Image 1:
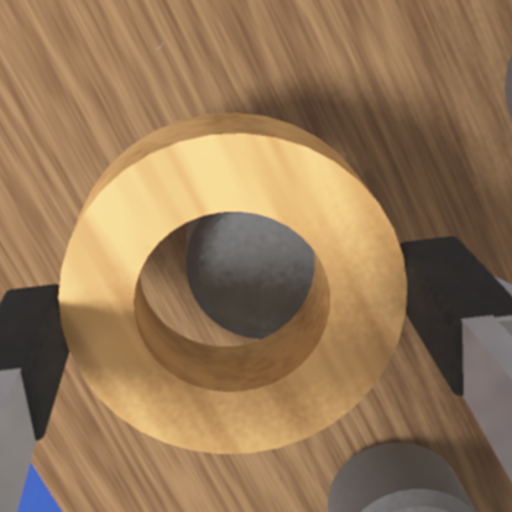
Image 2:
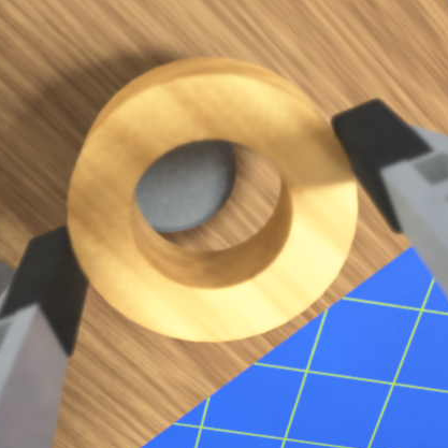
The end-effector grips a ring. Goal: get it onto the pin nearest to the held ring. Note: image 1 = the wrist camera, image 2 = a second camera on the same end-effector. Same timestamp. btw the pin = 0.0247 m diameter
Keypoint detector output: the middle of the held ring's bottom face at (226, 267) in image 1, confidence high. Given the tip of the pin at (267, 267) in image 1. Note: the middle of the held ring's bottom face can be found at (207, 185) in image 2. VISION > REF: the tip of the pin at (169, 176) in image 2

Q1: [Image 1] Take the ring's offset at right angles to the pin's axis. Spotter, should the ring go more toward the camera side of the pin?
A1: No
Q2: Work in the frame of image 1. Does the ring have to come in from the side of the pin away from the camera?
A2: No
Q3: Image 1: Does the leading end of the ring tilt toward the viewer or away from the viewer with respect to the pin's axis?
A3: toward
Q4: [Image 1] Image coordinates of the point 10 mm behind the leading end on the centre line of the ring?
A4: (229, 293)
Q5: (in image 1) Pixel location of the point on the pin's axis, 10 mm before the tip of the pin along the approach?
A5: (273, 288)
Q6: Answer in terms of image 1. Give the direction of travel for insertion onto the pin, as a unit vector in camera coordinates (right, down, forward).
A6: [0.05, -0.29, 0.96]
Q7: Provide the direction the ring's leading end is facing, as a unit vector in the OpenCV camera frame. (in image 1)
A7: [0.03, -0.36, 0.93]
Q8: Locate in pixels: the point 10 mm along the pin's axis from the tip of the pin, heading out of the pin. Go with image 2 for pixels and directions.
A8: (170, 200)
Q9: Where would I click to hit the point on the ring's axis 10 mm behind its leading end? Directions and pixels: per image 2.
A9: (209, 207)
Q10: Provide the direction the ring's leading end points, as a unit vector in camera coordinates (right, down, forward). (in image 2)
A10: [0.04, -0.34, 0.94]
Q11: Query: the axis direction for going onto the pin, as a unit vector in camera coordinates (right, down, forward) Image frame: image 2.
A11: [0.01, -0.40, 0.92]
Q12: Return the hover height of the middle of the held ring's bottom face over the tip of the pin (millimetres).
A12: 4.7 mm
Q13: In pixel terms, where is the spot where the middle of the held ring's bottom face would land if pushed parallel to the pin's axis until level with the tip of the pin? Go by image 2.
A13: (205, 174)
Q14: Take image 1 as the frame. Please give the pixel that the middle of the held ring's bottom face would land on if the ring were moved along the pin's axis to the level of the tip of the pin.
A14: (225, 258)
